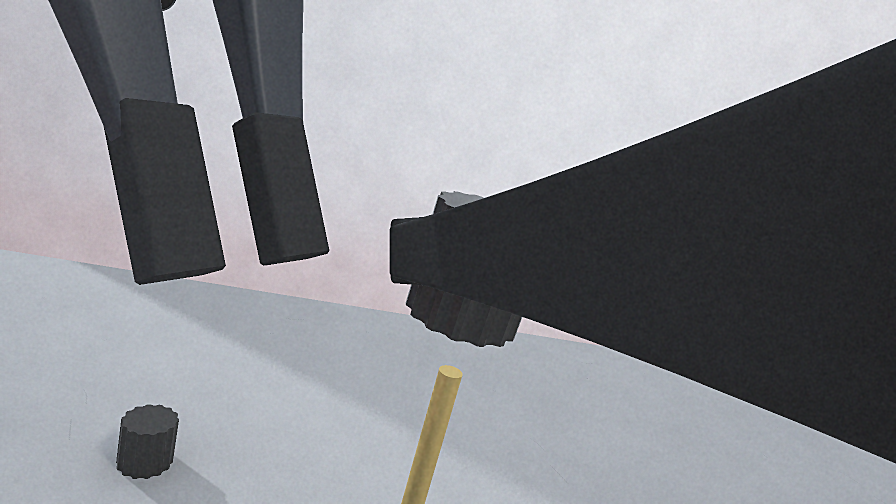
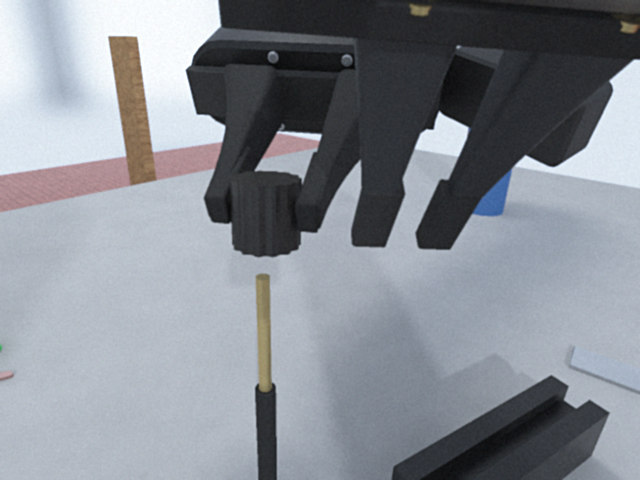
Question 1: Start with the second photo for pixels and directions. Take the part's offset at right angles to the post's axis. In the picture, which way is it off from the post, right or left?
right
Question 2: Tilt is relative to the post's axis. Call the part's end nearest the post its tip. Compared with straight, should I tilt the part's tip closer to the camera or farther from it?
Farther from the camera.
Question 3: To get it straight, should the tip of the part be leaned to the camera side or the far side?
Lean it 3° to the far side.
